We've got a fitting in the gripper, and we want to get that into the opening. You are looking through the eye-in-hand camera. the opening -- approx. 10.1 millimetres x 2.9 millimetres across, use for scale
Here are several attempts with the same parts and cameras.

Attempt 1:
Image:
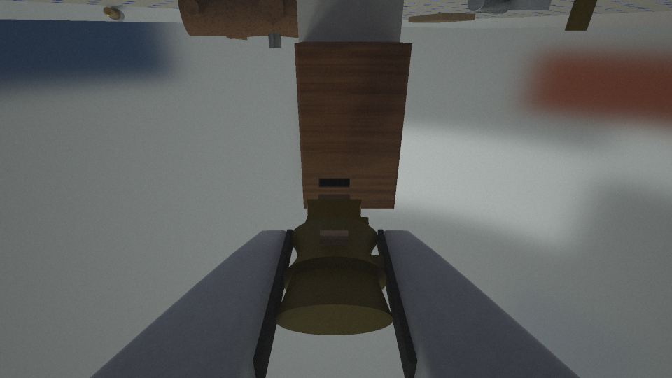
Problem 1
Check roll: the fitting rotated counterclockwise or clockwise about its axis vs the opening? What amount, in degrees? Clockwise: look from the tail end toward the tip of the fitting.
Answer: 0°
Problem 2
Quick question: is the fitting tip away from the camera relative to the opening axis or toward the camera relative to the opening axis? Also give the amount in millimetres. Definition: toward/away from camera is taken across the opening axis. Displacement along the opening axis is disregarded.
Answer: 0 mm
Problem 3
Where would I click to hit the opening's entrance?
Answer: (334, 182)
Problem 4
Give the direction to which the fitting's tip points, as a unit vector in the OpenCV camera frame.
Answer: [0.00, -0.46, 0.89]

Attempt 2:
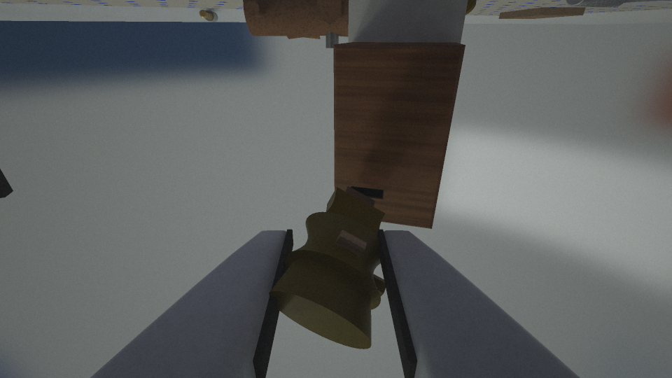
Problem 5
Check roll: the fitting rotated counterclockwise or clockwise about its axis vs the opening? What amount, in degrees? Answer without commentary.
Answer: 26° clockwise
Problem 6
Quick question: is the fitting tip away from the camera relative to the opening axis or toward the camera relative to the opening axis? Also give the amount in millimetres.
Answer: 0 mm
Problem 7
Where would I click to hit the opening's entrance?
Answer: (366, 192)
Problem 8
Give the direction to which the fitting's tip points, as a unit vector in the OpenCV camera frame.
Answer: [0.23, -0.48, 0.84]

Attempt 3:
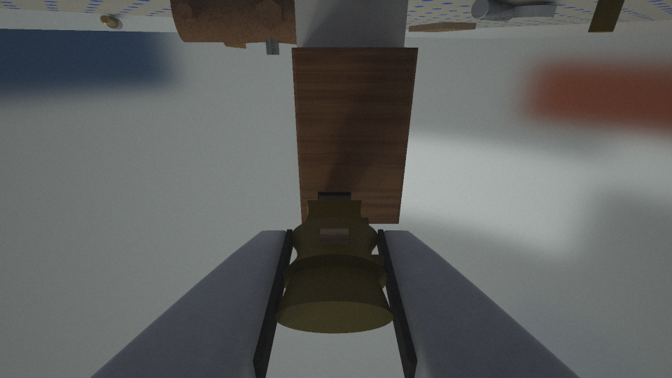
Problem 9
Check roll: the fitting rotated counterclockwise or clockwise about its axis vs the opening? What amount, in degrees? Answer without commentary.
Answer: 0°
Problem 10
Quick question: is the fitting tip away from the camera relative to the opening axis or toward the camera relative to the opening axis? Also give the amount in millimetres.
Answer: 0 mm
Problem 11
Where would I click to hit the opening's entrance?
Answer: (334, 196)
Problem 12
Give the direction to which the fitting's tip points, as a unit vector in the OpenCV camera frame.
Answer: [0.00, -0.44, 0.90]

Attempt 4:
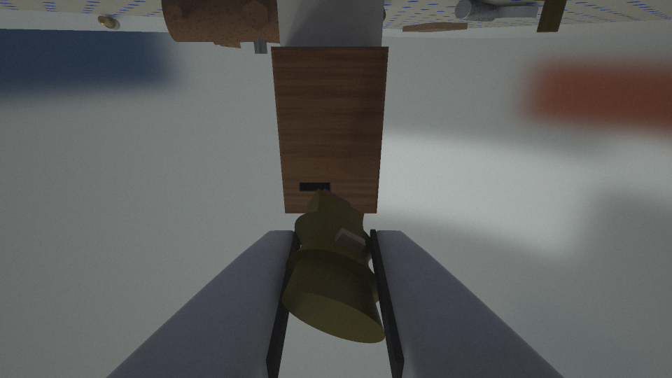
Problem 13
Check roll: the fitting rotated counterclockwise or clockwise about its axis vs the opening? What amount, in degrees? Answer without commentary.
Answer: 32° clockwise
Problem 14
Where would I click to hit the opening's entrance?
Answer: (315, 186)
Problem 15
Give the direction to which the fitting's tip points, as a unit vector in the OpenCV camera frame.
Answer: [0.00, -0.45, 0.89]

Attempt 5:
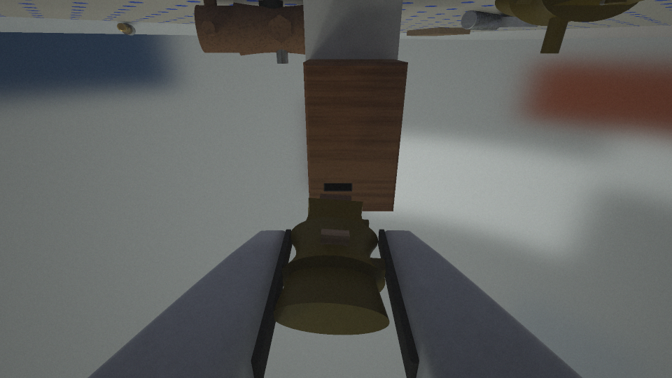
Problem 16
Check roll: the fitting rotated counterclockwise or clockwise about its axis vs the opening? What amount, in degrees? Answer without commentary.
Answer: 4° clockwise
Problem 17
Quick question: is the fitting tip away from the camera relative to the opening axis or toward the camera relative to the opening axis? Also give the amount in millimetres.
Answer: 5 mm toward
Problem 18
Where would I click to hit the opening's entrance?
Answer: (338, 187)
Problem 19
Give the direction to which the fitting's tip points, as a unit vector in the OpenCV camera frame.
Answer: [0.02, -0.45, 0.89]

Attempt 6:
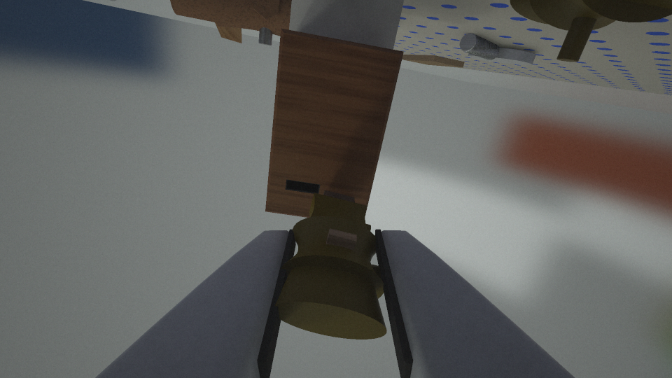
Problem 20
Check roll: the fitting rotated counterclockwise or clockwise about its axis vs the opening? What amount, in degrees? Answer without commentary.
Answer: 5° clockwise
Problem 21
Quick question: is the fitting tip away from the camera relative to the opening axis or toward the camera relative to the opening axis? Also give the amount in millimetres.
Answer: 2 mm away
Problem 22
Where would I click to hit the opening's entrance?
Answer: (302, 187)
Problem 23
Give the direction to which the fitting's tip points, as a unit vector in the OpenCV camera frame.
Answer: [0.04, -0.47, 0.88]

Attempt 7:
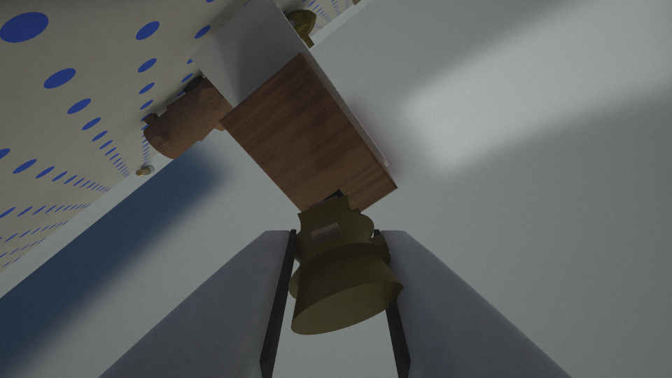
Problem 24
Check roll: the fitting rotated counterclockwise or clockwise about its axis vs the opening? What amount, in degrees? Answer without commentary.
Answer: 17° clockwise
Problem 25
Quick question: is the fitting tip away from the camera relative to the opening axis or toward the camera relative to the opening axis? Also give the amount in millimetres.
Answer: 4 mm toward
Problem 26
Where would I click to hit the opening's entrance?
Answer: (329, 200)
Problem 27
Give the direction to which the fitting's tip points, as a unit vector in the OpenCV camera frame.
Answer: [-0.12, -0.36, 0.93]

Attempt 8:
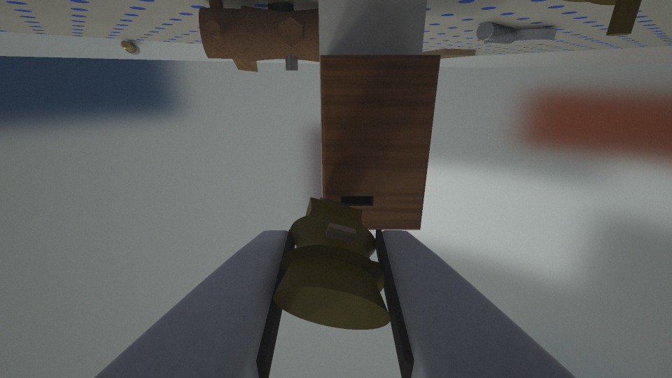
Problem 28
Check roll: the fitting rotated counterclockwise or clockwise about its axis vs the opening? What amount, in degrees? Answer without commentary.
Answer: 15° clockwise
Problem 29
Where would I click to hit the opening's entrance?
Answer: (357, 200)
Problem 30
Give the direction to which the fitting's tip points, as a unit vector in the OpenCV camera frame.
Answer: [0.00, -0.36, 0.93]
